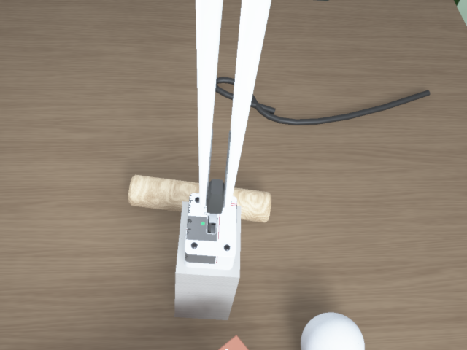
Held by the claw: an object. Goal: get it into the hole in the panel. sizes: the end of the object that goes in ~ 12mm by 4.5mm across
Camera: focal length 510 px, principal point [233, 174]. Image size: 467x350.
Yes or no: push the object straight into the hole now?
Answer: Yes. It's lined up and straight, so push it straight in.
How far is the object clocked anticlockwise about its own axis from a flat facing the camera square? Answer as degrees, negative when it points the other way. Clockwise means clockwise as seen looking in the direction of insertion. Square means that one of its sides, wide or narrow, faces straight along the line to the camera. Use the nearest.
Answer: 4
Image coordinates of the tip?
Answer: [213, 214]
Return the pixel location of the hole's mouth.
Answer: [211, 224]
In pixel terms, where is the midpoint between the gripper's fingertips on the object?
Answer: [214, 205]
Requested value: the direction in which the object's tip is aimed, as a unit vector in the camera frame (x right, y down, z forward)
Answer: [-0.10, 0.57, 0.81]
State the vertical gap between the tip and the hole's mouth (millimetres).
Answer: 12.2 mm
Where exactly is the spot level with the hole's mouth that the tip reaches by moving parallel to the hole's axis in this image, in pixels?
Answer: [211, 224]
